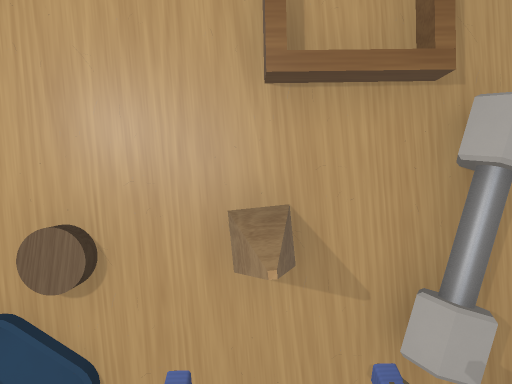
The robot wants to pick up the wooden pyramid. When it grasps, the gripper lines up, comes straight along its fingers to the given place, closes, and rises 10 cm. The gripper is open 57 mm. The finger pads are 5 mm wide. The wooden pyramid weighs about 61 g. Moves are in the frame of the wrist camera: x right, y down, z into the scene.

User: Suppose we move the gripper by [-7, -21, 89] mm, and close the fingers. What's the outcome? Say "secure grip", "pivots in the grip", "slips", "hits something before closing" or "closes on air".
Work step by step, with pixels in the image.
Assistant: Open fingertips: [207, 258] and [307, 255]
Their height above the table: 78 mm
Way in: clear.
The fingers overlap it by 24 mm from their tips.
Width at the pads: 19 mm
Once gripped, the pads press on it about 10° from head-on.
Weight: about 61 g
Center of mass: [263, 244]
The pads can hold that.
Answer: secure grip

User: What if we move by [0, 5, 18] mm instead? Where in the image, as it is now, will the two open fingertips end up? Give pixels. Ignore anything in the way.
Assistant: [200, 366] and [355, 360]

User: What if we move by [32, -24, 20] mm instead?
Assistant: [287, 285] and [438, 281]

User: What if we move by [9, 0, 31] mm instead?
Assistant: [228, 339] and [369, 334]

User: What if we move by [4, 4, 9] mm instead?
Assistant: [208, 374] and [374, 369]

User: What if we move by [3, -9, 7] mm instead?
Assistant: [204, 339] and [373, 334]

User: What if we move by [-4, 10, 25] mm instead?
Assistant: [193, 370] and [340, 365]
